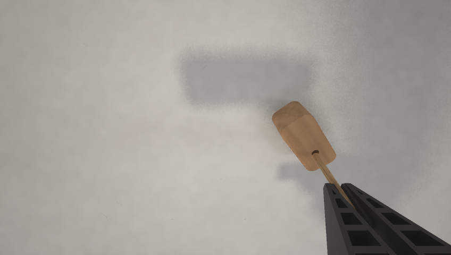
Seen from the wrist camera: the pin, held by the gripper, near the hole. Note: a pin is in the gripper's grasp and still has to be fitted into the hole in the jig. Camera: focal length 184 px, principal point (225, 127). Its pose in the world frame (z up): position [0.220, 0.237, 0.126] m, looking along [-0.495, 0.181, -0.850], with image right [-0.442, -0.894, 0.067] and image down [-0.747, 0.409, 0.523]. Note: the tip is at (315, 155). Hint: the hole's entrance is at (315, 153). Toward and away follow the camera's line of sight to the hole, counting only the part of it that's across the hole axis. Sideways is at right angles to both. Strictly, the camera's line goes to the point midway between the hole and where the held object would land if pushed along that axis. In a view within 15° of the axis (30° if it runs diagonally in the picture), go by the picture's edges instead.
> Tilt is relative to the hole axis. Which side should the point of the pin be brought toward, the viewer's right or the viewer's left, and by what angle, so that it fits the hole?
The viewer's left, 2°
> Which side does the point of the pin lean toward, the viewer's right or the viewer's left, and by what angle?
The viewer's right, 2°
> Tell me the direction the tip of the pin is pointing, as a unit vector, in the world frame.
[-0.04, -0.05, -1.00]
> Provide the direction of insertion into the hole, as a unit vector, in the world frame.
[0.00, 0.00, -1.00]
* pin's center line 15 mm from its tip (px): (324, 169)
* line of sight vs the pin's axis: 46 degrees
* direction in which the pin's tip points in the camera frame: [0.00, -0.51, 0.86]
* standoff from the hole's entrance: 2 mm
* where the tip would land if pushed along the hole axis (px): (314, 153)
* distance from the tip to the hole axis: 1 mm
